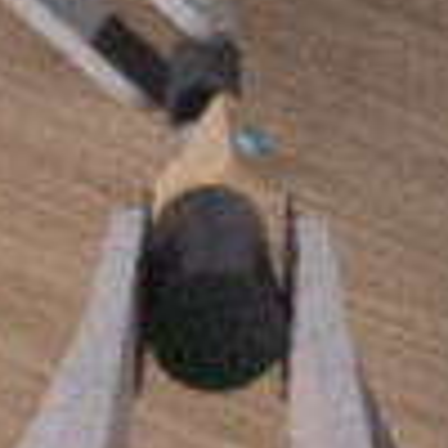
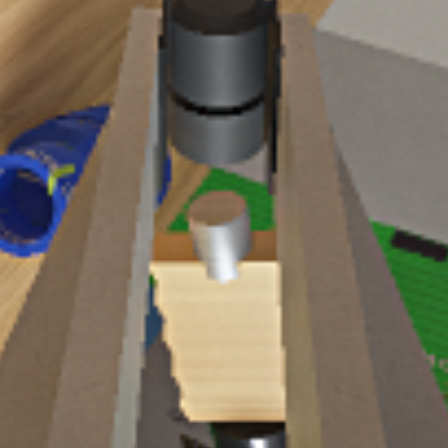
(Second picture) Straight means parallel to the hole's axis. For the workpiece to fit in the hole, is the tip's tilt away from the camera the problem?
Yes

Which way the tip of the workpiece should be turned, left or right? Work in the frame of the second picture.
It should be turned to the right.

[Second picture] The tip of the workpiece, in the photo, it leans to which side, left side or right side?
left
